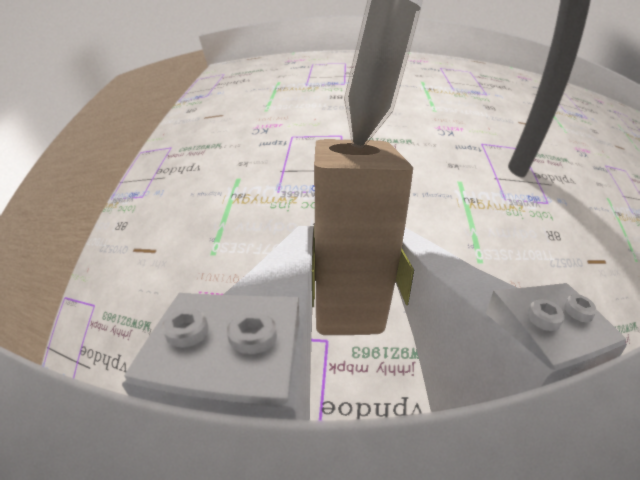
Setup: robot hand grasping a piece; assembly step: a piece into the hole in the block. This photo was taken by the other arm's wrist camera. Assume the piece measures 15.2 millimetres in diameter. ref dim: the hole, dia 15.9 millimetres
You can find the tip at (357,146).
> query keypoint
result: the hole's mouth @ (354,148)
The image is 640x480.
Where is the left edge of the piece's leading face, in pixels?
(351,144)
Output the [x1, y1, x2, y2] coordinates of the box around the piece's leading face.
[351, 144, 363, 148]
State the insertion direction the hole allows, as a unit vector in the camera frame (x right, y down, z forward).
[0.00, 0.85, 0.52]
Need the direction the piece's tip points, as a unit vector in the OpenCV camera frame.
[-0.20, 0.80, 0.56]
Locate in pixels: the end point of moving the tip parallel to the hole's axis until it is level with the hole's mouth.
(357,147)
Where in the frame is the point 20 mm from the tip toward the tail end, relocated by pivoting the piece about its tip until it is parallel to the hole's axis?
(359,82)
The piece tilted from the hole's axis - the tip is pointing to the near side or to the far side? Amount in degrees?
2° to the far side
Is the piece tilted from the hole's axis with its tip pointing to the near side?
no
